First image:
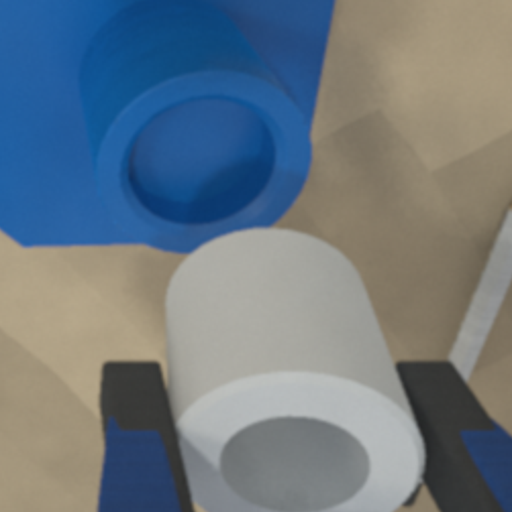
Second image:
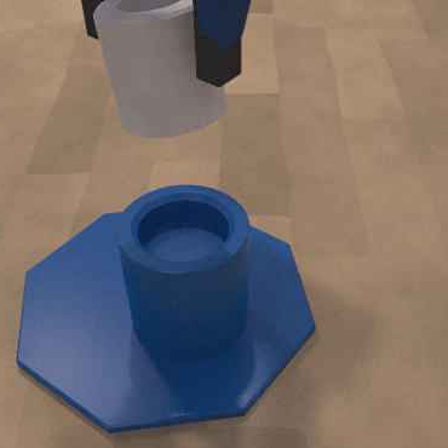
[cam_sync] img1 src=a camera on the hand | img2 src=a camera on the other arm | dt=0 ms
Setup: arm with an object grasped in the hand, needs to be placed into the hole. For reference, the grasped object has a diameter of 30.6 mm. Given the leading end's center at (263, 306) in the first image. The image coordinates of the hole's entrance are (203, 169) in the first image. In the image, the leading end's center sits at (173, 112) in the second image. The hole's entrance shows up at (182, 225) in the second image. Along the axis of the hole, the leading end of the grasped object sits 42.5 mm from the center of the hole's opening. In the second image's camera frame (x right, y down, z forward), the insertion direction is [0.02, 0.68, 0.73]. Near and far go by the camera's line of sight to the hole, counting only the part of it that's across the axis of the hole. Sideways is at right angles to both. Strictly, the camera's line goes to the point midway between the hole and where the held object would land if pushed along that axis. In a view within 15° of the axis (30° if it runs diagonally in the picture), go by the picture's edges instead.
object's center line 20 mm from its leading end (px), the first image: (281, 403)
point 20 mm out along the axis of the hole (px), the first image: (227, 225)
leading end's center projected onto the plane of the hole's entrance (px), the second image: (182, 225)
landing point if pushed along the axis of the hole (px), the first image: (203, 170)
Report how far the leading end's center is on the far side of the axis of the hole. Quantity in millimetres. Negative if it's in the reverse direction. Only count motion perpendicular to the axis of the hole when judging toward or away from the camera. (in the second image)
0
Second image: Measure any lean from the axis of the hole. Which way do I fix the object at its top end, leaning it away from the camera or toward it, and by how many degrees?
Toward the camera, 6.9°
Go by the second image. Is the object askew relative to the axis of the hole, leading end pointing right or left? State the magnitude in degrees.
6.6 degrees right
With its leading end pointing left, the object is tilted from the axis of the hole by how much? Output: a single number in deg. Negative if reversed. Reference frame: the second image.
-6.6
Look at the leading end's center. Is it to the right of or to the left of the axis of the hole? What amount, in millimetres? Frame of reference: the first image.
0 mm
